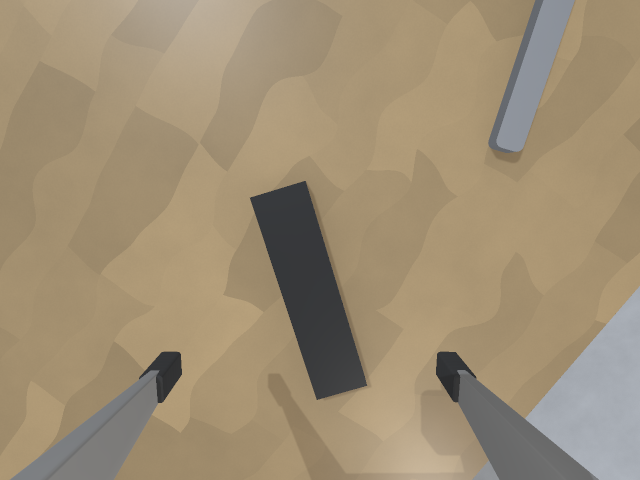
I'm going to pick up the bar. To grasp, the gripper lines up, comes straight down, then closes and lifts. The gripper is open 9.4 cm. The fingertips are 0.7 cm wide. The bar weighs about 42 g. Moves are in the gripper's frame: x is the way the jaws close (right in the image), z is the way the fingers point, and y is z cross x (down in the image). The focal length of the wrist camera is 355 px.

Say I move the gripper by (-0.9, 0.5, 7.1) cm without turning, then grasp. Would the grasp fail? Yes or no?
No

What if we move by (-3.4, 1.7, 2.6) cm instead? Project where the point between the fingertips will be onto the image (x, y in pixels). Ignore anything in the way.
(234, 370)

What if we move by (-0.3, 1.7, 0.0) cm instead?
(301, 405)

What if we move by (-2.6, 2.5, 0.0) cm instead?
(241, 423)

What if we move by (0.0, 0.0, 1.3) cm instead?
(310, 347)

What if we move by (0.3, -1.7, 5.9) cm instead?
(316, 277)

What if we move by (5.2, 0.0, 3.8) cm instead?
(419, 323)

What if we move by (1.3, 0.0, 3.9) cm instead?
(337, 322)

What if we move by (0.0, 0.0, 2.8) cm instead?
(310, 331)
